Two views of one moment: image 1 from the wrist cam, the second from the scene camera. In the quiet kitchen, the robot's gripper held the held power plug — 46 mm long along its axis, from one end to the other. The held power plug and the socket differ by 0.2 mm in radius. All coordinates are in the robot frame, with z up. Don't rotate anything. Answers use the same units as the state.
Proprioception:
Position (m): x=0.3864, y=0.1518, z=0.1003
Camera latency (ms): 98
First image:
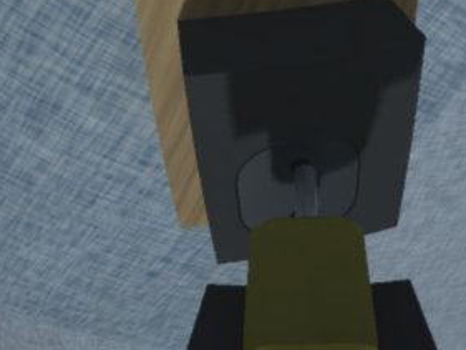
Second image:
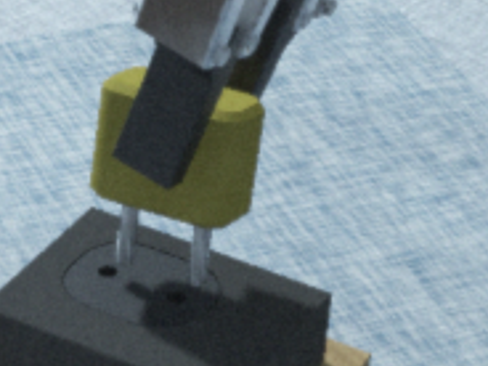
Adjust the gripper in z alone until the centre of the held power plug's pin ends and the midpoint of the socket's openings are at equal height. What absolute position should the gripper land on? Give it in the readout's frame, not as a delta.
x=0.3864, y=0.1518, z=0.0953
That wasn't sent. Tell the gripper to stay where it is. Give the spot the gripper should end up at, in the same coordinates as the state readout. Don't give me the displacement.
x=0.3864, y=0.1518, z=0.1003
